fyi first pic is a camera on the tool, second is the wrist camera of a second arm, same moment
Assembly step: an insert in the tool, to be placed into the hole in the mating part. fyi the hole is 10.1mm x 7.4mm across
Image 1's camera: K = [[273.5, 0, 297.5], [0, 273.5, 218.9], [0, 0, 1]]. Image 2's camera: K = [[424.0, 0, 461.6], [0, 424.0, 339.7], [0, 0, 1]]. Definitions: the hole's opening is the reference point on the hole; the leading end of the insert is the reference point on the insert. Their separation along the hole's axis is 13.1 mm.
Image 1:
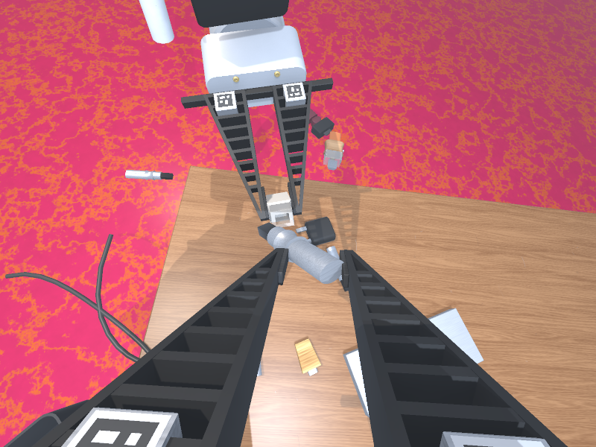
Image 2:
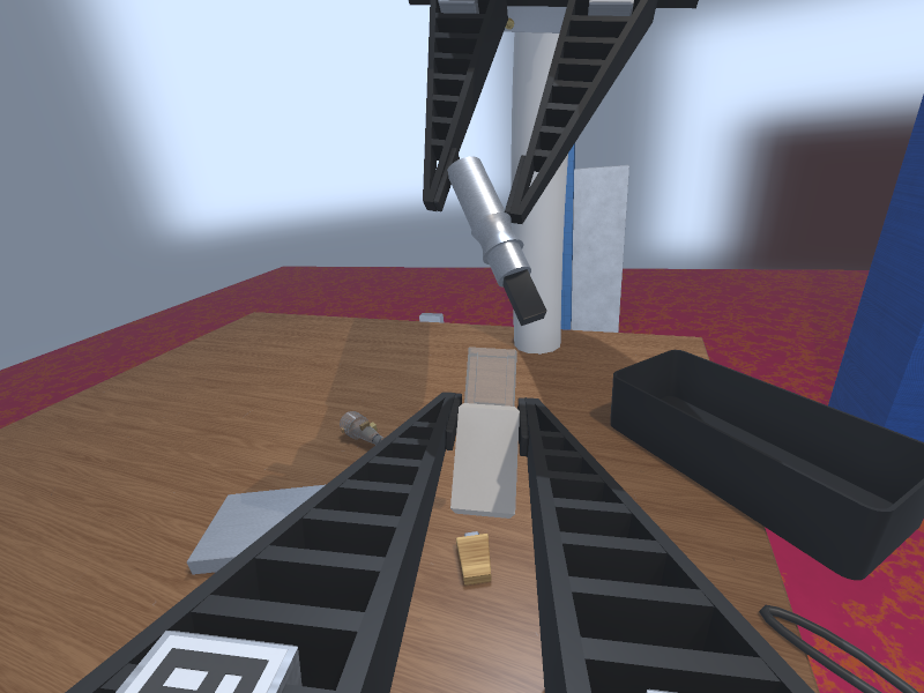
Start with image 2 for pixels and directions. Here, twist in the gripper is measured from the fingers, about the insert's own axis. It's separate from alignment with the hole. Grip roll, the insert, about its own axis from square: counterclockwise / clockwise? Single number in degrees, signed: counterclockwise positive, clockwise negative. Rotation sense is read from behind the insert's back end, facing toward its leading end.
11

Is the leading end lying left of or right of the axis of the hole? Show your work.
Leading end at [534, 318], hole at [492, 353]
Gap along the axis ≈ 13.1 mm
Pushed straight in, it lands at [532, 355]
Its miss has a component of 40.2 px right
Scale that way ≈ 2.98 px/mm
Offset = 40.2 / 2.98 = 13.5 mm
Answer: right

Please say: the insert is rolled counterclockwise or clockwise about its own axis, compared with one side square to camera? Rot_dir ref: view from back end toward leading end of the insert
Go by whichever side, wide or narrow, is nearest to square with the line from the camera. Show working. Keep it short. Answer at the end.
Across its leading end, its midline runs from [522, 322] to [545, 315]
Square to the camera, that would run from [522, 324] to [545, 313]
So it's rolled about 17° counterclockwise
Answer: counterclockwise

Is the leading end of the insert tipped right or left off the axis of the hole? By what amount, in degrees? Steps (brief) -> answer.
Leading end at [534, 318]
50 mm back along its center line: [482, 207]
If it were straight, that would be at [538, 194]
The difference has a component of 55.3 px left
At about 2.63 px/mm, that's 55.3 / 2.63 = 21.0 mm
Its back end leans asin(21.0 / 50) = 25° that way, so its leading end points right
Answer: right, 25 degrees

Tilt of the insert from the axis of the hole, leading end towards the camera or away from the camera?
towards

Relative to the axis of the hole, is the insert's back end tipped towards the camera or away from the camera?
away
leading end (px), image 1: [263, 228]
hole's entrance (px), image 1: [282, 218]
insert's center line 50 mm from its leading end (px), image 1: [306, 255]
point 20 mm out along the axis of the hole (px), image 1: [284, 228]
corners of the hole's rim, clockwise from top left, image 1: [274, 215], [288, 212], [290, 222], [276, 224]
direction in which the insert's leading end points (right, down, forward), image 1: [-0.54, -0.25, 0.80]
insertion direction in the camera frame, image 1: [-0.13, -0.30, 0.94]
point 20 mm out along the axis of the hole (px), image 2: [496, 298]
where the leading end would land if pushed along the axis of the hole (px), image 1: [263, 222]
